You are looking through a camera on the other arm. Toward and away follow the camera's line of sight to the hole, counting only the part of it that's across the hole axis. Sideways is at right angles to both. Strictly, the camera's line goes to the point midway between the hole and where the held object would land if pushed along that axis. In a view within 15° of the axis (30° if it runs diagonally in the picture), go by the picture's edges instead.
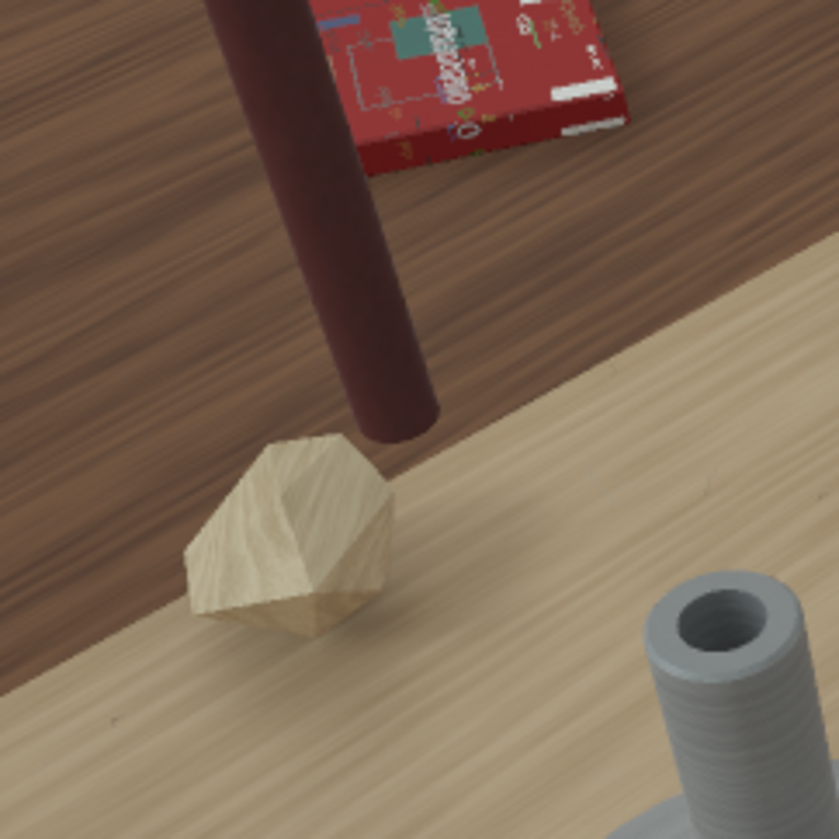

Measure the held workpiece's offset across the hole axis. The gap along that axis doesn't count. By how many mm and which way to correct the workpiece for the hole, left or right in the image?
15.1 mm right

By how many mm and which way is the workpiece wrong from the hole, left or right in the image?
15.1 mm left

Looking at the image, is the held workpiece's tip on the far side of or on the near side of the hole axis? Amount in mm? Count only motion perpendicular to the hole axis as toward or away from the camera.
0.4 mm to the near side

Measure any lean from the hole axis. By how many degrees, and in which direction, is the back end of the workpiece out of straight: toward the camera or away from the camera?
4°, toward the camera
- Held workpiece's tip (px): (398, 415)
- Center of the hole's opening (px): (722, 620)
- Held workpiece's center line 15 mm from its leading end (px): (323, 197)
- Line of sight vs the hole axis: 47°
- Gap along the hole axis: 21.9 mm
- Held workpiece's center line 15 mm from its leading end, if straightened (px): (320, 187)
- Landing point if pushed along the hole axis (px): (490, 685)
